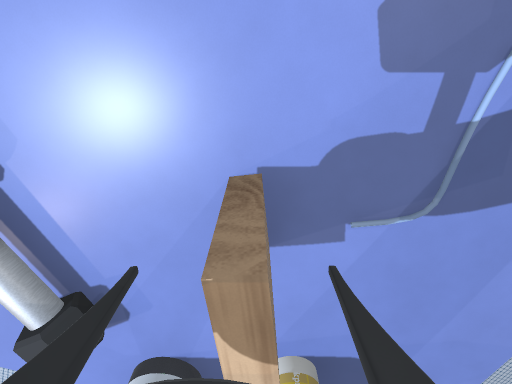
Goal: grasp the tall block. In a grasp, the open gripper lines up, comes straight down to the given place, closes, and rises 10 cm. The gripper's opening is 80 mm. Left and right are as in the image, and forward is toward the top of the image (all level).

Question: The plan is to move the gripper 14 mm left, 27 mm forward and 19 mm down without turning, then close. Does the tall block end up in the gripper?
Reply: No.

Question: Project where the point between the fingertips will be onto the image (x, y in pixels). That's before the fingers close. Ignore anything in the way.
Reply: (204, 192)

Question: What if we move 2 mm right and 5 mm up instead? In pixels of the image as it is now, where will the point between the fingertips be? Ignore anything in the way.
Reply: (238, 276)

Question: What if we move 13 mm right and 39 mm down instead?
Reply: (262, 223)

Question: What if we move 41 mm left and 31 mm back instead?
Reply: (147, 323)

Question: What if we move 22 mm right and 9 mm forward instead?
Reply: (286, 251)
